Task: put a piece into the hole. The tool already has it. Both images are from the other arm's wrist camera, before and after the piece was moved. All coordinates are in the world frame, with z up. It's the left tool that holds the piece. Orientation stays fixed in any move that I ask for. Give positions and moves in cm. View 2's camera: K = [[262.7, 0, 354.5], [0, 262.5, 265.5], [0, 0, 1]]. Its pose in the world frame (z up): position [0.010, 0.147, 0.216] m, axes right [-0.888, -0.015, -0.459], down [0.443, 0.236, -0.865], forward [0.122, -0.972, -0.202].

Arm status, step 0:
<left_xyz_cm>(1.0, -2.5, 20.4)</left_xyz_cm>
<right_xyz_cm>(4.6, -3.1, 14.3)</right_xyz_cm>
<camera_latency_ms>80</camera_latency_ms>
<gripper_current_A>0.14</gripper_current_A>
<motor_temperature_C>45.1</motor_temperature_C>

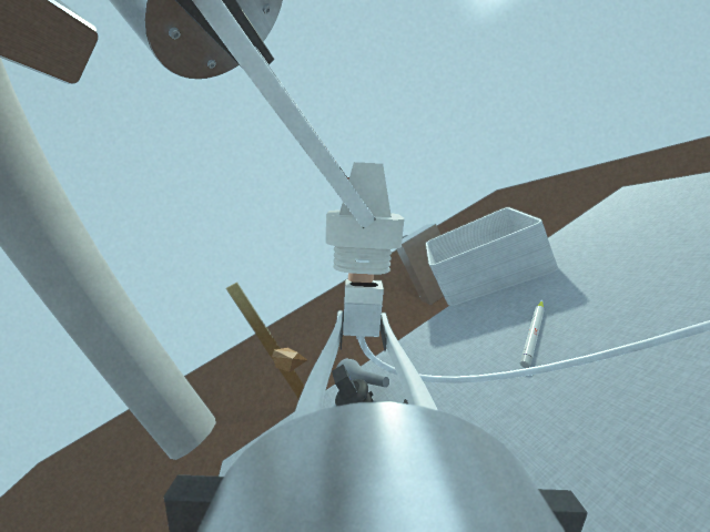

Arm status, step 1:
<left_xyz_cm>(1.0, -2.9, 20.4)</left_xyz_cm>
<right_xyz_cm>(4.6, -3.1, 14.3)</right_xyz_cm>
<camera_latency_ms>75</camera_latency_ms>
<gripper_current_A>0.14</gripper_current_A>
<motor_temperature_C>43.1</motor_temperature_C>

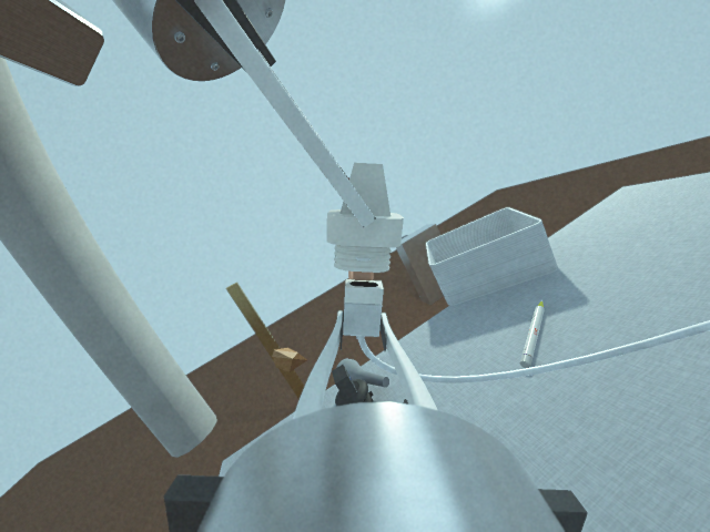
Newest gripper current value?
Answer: 0.14 A
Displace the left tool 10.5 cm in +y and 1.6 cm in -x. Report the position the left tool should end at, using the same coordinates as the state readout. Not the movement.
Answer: (-0.6, 7.6, 20.4)
